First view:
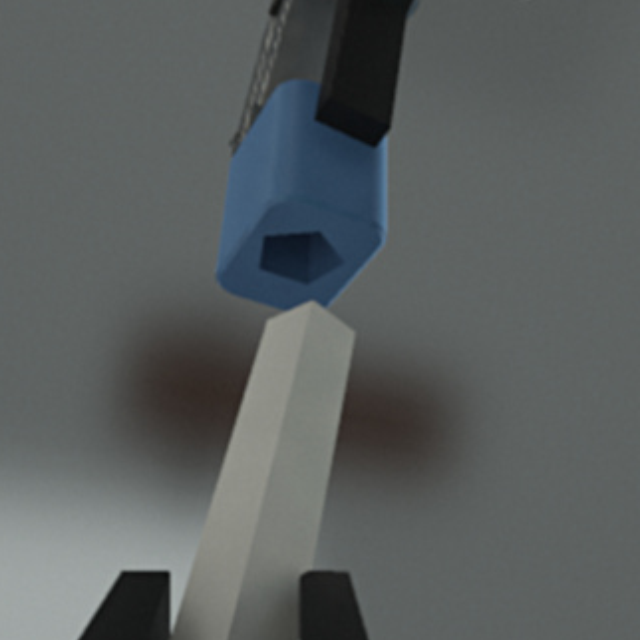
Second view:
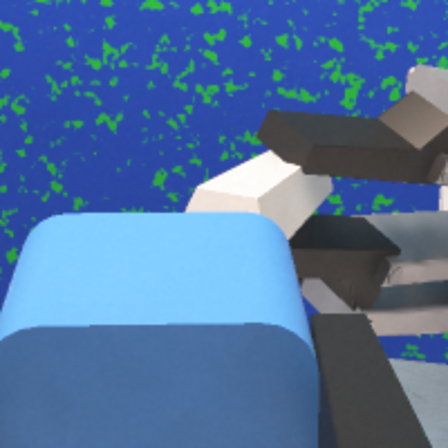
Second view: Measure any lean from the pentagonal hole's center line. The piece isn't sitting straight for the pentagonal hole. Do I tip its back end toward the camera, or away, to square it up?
Toward
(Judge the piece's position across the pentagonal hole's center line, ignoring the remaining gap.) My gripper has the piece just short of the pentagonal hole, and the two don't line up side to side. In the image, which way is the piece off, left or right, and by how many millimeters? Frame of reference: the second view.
Right, 8.2 mm
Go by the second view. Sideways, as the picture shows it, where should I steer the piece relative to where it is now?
Further left
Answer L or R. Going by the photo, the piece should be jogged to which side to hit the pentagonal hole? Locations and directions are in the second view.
L
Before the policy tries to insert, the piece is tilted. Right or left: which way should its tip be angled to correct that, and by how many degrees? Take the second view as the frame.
Right, 13 degrees
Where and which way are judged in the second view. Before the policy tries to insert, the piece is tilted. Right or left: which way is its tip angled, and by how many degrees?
Left, 13 degrees
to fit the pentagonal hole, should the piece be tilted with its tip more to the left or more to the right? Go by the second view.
right
